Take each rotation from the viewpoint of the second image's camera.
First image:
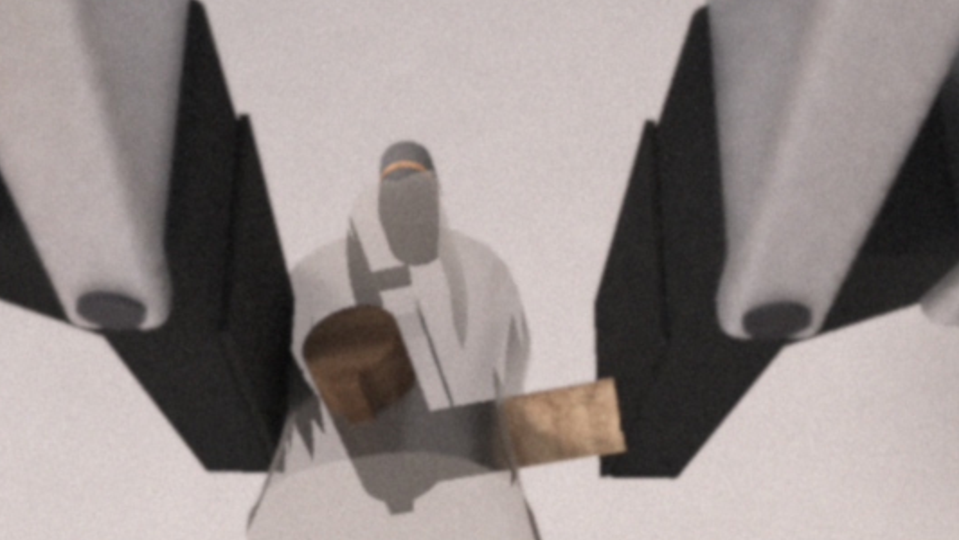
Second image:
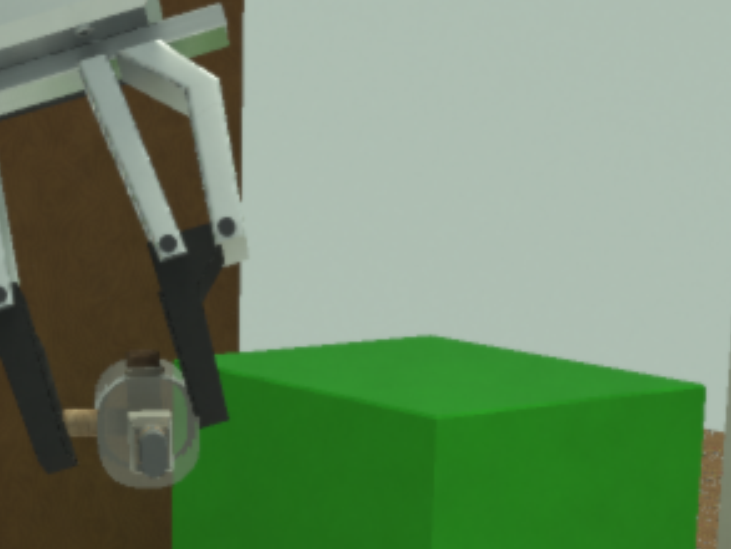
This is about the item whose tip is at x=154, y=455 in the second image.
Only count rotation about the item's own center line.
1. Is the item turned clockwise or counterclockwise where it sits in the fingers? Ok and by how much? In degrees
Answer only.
15° clockwise
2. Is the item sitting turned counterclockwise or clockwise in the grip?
Clockwise
